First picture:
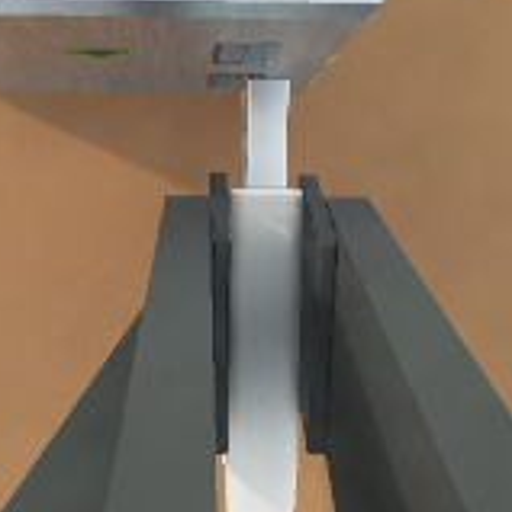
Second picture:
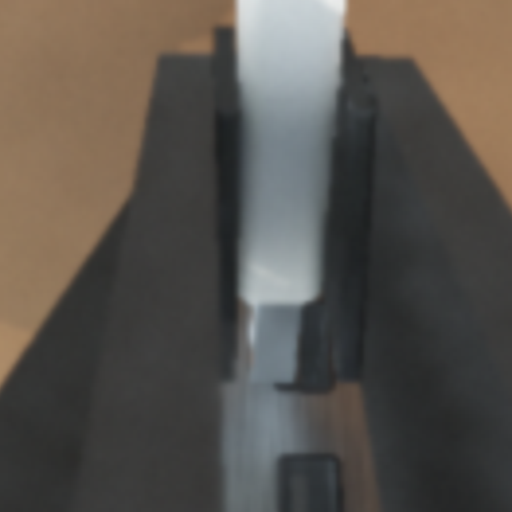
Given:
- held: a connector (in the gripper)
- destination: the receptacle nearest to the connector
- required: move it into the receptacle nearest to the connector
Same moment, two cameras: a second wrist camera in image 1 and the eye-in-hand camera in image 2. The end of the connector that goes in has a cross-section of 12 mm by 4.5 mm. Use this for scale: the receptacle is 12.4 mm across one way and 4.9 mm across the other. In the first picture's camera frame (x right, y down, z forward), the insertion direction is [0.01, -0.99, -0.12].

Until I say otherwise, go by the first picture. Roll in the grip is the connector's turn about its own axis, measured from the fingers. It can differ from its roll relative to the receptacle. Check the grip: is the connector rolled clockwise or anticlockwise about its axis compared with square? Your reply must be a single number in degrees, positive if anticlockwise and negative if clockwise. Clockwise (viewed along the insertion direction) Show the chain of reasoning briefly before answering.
Across its tip, its midline runs from (245, 83) to (284, 84)
Square in the fingers, that would run from (245, 83) to (284, 84)
So it's rolled about 0°
Answer: 0
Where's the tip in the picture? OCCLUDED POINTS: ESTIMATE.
(264, 83)
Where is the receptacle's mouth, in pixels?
(235, 81)
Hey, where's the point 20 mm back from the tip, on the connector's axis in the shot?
(262, 260)
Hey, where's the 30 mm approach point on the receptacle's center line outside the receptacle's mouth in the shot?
(232, 344)
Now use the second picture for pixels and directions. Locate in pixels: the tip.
(270, 342)
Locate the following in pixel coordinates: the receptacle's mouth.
(303, 344)
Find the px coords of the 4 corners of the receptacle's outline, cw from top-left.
(278, 302), (324, 302), (330, 389), (280, 388)
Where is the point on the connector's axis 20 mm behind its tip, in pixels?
(278, 187)
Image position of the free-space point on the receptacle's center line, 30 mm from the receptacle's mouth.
(320, 104)
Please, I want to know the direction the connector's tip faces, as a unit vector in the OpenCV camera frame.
[-0.03, 0.75, 0.66]
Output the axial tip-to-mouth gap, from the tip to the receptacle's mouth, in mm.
0.2 mm
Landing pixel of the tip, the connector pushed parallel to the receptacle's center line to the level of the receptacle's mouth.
(270, 343)
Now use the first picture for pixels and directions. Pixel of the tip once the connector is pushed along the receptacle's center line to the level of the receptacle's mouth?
(264, 81)
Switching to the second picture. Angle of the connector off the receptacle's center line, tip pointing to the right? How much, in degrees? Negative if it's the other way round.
0
